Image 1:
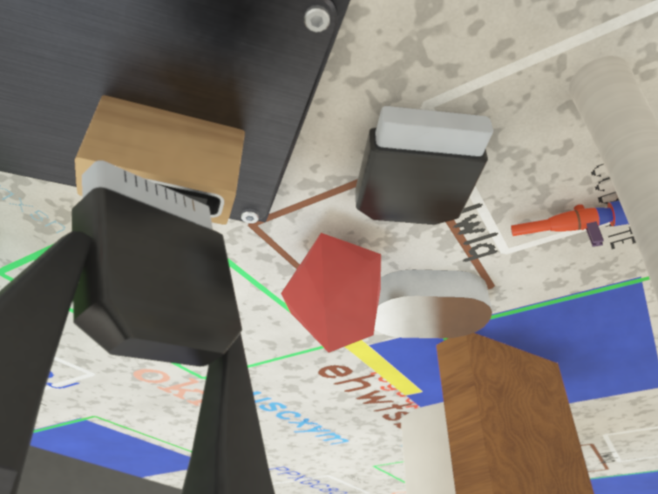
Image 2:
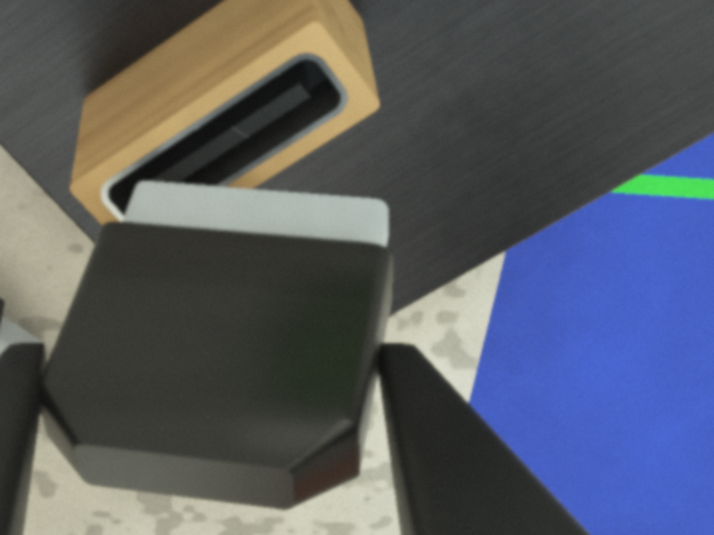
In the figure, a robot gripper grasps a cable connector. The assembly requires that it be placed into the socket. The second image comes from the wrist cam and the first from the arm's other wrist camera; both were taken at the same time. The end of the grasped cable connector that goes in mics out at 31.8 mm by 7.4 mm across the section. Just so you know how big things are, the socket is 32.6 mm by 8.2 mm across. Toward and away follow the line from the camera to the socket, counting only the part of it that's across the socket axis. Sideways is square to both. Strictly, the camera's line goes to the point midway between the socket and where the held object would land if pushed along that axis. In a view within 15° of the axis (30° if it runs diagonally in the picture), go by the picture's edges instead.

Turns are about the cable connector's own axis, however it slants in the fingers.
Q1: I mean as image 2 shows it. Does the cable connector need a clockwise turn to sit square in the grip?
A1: yes
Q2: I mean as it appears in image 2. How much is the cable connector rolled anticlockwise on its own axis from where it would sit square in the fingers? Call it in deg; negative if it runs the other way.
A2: 5.3
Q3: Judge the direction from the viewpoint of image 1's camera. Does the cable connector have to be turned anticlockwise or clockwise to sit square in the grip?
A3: clockwise
